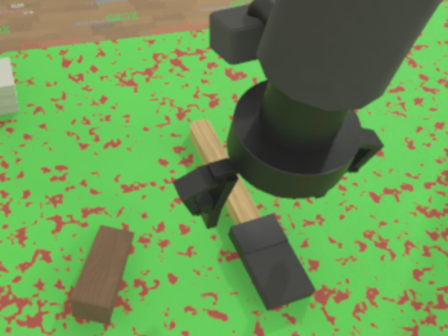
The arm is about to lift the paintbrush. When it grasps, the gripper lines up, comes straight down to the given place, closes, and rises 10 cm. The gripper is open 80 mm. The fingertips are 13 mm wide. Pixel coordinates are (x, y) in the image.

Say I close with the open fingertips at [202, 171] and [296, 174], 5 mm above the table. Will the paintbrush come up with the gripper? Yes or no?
Yes
